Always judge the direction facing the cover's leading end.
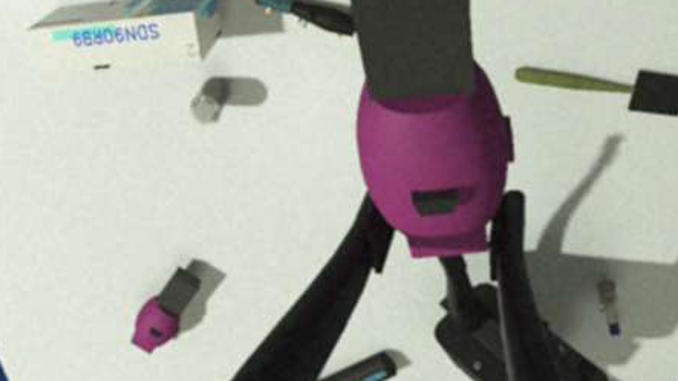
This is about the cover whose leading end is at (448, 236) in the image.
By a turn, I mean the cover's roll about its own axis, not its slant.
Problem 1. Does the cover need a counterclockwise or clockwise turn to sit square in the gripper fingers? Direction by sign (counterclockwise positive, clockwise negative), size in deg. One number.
10.1
